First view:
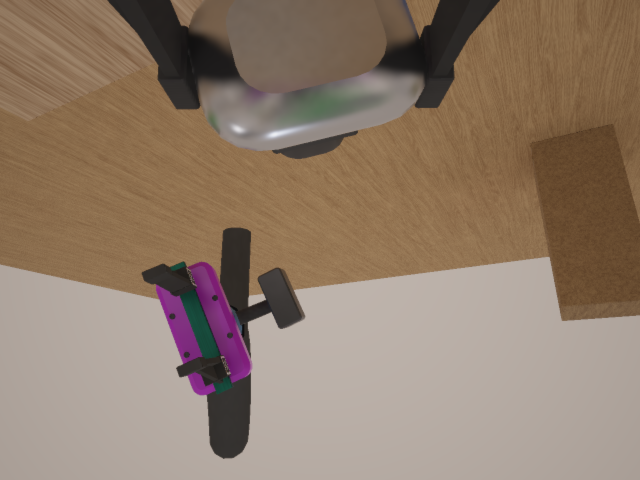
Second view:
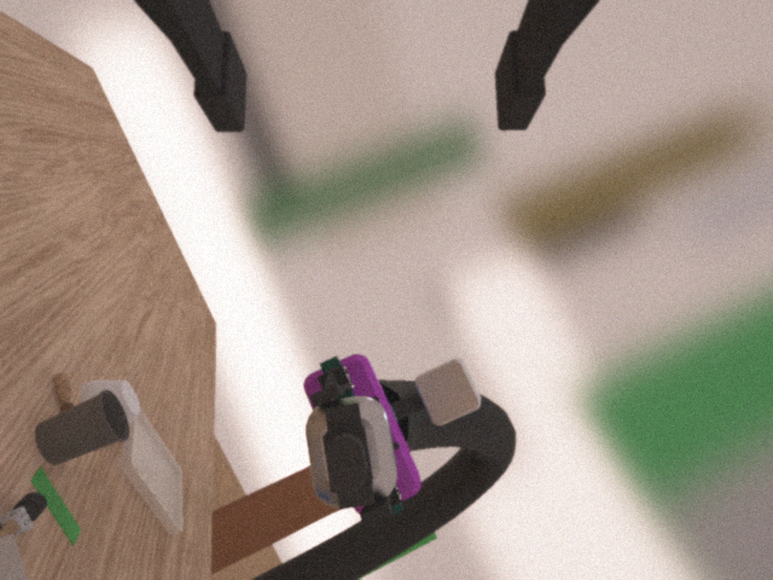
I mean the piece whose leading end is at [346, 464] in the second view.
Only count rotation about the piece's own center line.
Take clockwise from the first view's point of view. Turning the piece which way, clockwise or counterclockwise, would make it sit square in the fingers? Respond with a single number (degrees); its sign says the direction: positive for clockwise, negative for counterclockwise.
14.3
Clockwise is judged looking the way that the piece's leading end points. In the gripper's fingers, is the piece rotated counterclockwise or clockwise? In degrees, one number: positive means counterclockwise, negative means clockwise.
14.3
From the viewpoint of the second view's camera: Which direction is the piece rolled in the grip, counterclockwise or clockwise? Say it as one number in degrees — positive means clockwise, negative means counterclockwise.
14.3
